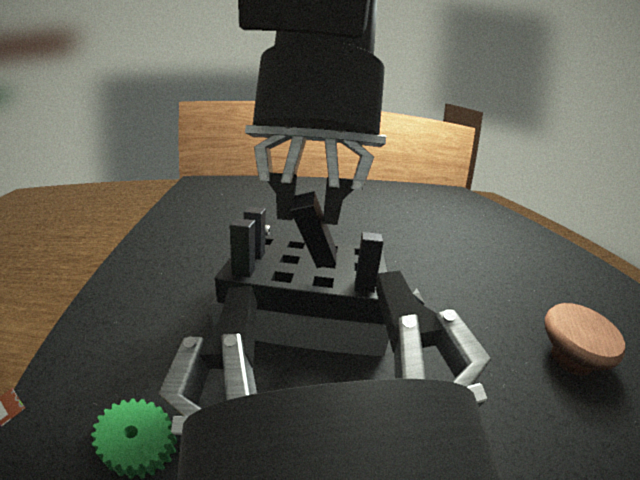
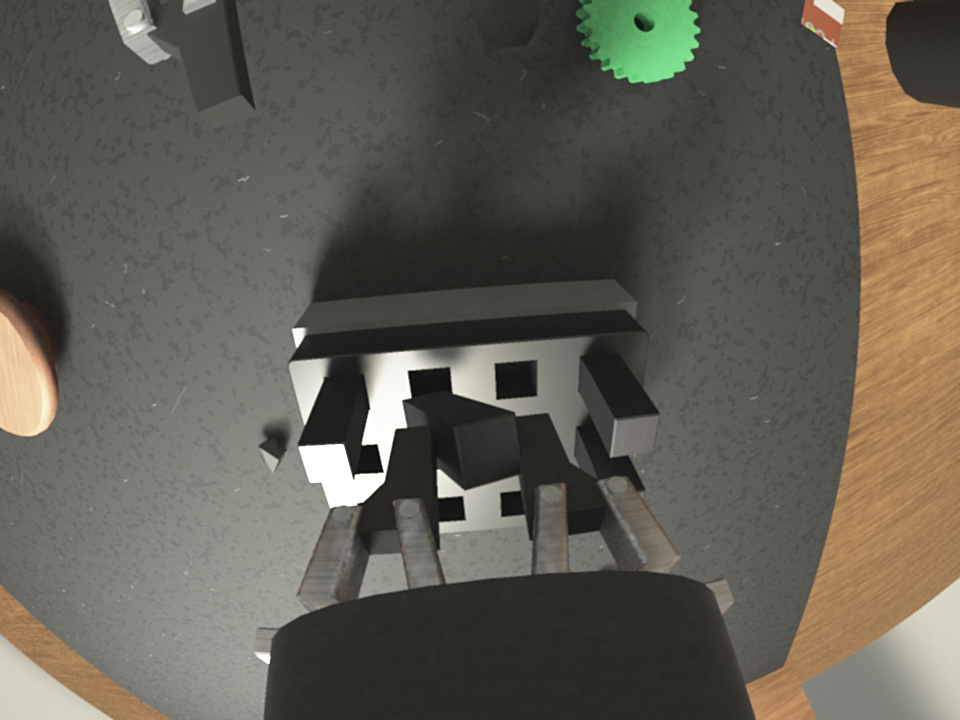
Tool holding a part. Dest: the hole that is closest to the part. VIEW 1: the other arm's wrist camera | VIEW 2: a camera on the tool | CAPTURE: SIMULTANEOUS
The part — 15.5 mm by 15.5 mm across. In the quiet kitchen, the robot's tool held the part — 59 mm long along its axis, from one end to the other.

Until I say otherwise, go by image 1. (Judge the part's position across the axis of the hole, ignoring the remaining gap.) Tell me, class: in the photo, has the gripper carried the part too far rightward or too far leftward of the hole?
It has carried it too far rightward.

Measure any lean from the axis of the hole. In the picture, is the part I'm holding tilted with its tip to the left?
No

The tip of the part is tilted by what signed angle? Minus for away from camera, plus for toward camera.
-23°

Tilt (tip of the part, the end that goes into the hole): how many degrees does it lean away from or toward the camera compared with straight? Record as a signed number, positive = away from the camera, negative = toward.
23°

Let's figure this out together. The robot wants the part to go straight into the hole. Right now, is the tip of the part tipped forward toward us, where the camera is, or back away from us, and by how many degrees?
Back away from us, 23 degrees.
